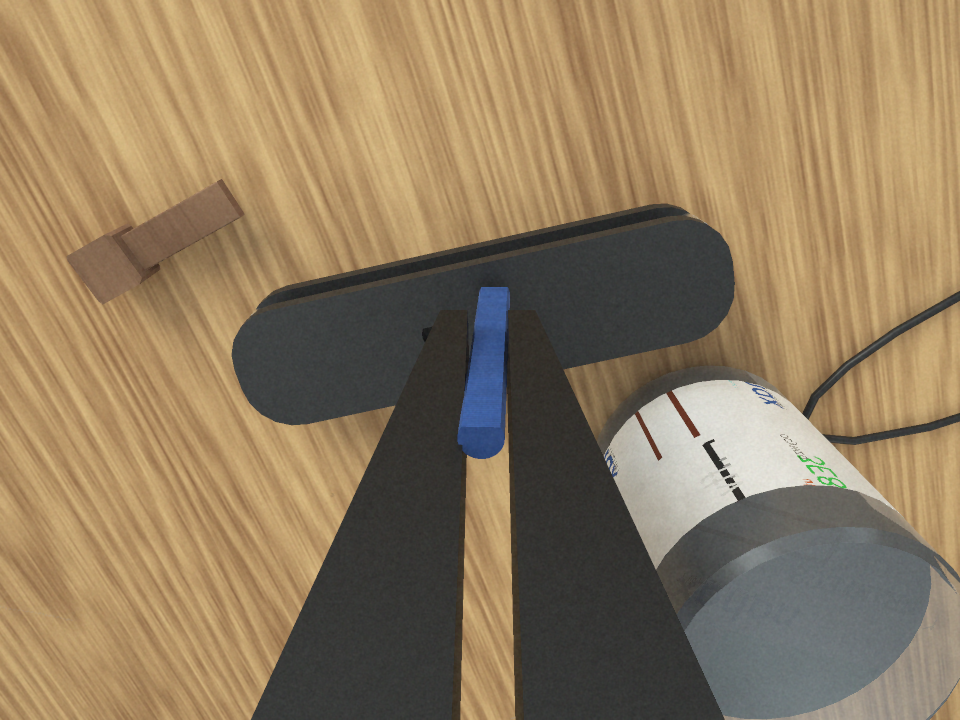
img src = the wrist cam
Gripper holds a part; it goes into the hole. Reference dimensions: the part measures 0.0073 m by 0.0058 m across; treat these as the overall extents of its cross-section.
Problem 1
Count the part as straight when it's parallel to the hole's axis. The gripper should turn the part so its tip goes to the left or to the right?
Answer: So the tip goes to the left.
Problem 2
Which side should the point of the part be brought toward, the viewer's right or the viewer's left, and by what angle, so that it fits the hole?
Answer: The viewer's left, 5°
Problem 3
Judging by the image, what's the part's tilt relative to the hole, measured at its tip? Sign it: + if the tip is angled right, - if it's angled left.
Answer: 5°
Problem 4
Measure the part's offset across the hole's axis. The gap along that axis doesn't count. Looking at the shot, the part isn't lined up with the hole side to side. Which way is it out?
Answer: Right
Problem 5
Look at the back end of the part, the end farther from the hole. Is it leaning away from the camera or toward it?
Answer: Away
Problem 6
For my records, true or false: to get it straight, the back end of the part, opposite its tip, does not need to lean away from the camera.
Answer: True
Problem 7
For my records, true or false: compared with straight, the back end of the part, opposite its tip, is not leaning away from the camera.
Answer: False
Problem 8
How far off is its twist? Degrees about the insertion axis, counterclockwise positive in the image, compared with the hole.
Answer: -12
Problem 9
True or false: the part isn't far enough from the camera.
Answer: True
